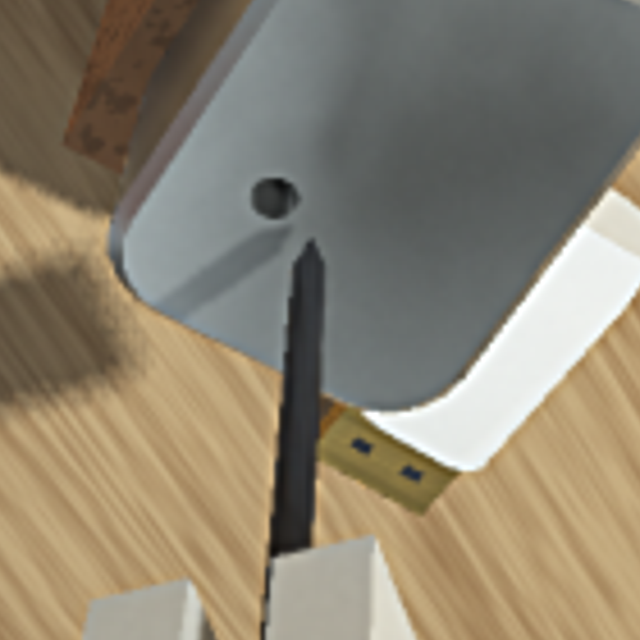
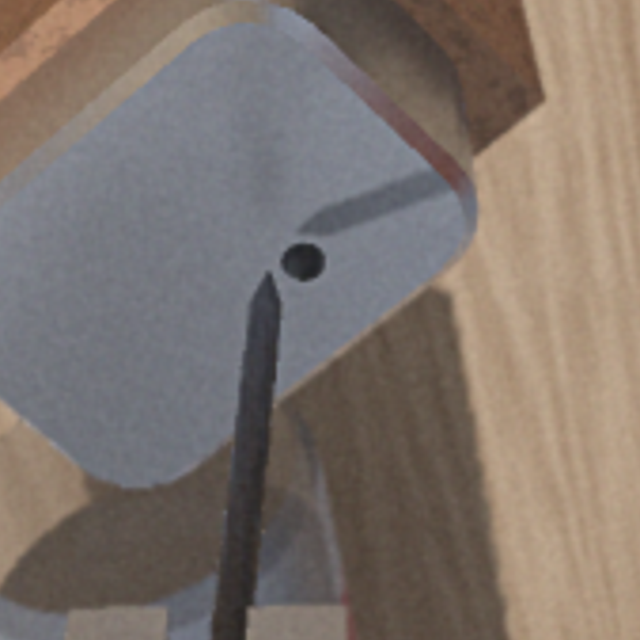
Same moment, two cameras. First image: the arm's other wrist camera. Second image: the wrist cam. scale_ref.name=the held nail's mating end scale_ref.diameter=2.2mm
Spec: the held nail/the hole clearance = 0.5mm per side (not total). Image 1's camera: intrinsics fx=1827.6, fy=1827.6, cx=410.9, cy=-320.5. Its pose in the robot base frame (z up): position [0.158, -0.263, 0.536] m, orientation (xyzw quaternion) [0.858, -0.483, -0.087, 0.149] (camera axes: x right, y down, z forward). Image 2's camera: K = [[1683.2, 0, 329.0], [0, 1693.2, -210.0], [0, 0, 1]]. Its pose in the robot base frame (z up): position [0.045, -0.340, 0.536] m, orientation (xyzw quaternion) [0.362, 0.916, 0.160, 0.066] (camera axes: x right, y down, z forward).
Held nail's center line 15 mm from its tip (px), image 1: [300, 404]
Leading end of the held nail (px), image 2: [268, 272]

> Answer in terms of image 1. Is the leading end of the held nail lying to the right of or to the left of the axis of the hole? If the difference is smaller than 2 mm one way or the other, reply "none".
Right
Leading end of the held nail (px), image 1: [311, 239]
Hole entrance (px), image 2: [303, 262]
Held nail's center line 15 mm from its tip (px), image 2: [251, 441]
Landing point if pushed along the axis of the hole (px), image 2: [270, 244]
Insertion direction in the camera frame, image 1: [0.00, -0.34, 0.94]
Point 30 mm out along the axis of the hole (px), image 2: [292, 617]
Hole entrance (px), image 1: [274, 198]

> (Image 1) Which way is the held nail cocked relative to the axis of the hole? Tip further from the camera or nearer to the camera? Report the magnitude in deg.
3° further

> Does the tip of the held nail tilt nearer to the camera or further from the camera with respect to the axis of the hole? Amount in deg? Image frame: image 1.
3° further
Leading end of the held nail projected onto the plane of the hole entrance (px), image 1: [314, 208]
